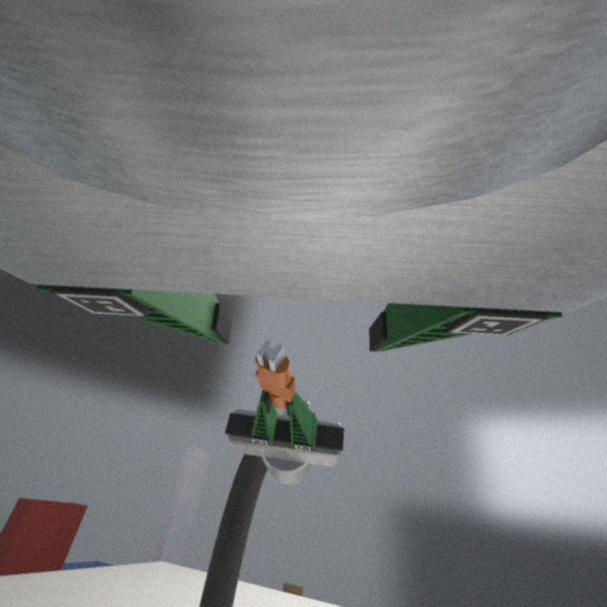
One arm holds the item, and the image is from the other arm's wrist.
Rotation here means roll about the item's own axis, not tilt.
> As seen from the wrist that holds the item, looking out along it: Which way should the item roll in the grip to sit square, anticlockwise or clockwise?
Clockwise

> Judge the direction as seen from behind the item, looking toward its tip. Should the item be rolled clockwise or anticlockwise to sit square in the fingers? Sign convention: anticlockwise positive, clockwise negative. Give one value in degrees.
-18.8

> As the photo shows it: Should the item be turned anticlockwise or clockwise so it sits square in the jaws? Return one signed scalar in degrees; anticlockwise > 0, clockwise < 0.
18.8

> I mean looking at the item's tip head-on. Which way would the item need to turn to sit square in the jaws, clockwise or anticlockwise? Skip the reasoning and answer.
Anticlockwise
